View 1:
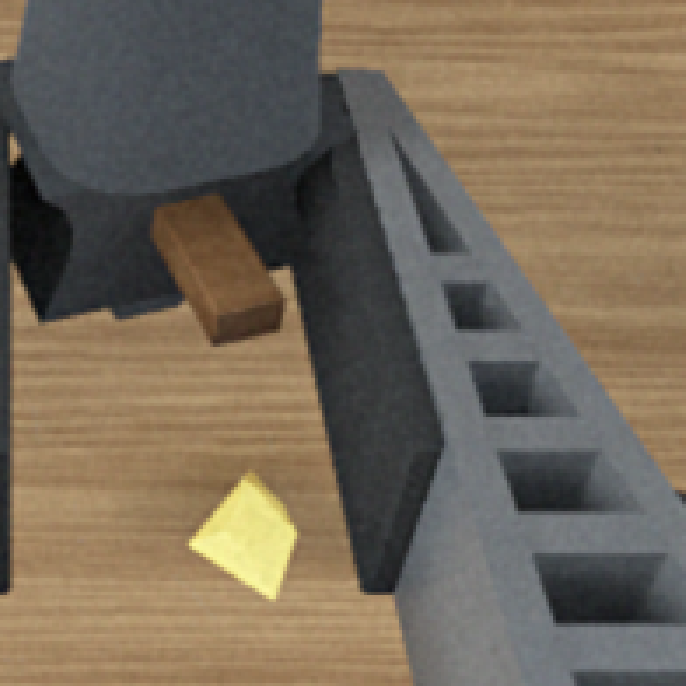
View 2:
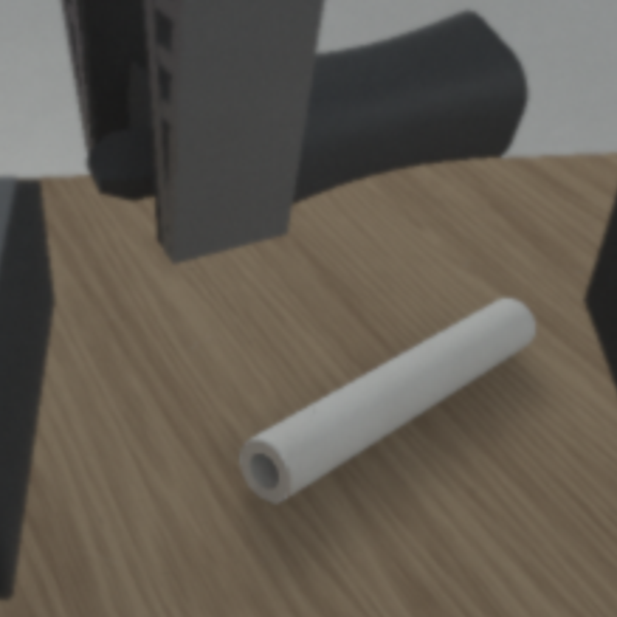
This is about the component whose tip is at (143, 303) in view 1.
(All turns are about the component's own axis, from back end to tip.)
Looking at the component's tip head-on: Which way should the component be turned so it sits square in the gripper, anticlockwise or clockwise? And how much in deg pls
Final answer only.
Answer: Anticlockwise, 17 degrees
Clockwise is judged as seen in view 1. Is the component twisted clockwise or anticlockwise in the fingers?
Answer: Anticlockwise
